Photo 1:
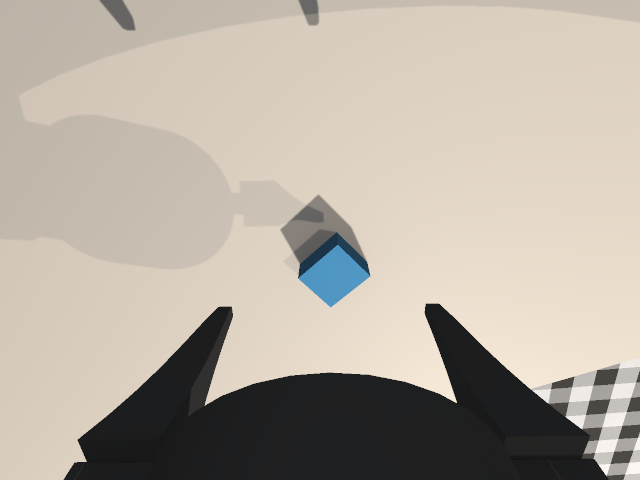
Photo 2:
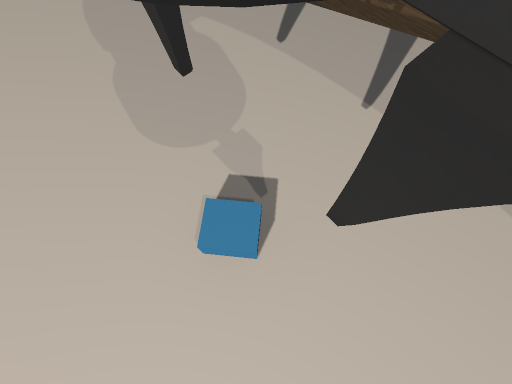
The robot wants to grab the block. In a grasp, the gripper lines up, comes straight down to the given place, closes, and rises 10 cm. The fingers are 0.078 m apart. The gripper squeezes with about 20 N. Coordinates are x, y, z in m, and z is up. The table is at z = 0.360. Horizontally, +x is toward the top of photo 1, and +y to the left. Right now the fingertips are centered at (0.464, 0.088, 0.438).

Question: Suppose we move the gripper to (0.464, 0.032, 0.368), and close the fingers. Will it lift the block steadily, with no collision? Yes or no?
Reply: No
